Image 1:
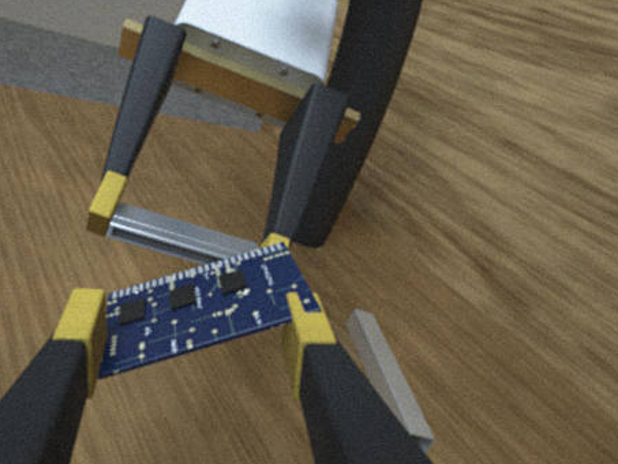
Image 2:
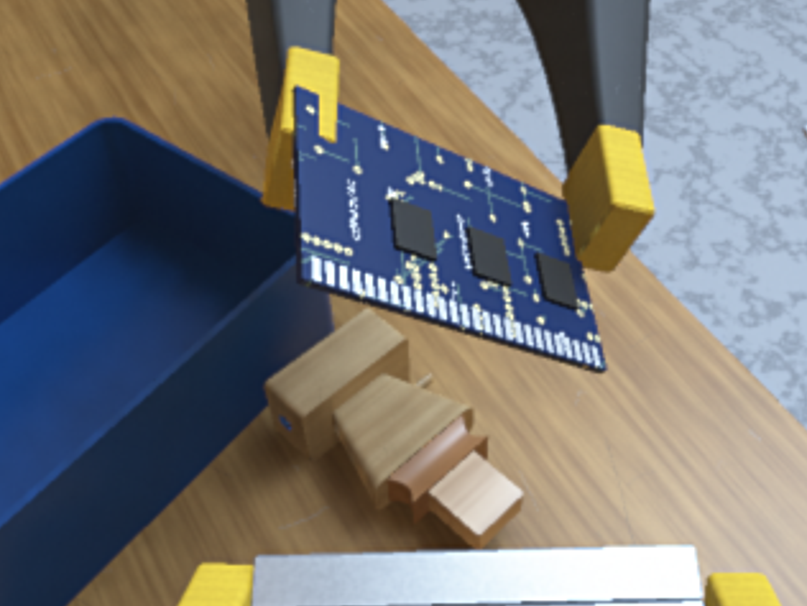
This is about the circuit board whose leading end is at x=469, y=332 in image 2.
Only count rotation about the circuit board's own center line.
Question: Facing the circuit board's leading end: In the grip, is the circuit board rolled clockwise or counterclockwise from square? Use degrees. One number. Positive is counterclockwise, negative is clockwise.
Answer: -17
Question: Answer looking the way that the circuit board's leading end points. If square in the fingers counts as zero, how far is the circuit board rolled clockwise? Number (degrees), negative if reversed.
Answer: -17
